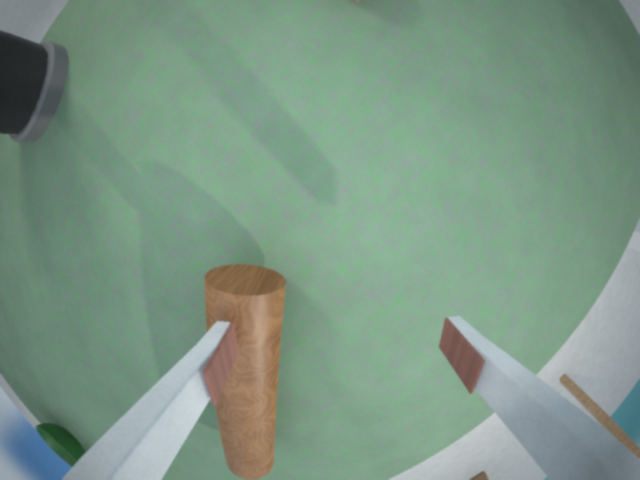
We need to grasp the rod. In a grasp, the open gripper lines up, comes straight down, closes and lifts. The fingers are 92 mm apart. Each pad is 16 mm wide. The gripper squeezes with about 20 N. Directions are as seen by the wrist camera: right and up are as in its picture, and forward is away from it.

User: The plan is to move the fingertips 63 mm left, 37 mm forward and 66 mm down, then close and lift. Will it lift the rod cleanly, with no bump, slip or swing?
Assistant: Yes

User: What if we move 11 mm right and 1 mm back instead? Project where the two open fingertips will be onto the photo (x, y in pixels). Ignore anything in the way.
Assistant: (259, 340) and (461, 330)

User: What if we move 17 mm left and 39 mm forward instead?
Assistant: (228, 312) and (385, 313)

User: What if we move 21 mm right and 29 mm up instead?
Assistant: (281, 274) and (482, 269)

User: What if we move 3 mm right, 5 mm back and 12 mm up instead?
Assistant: (238, 314) and (455, 308)
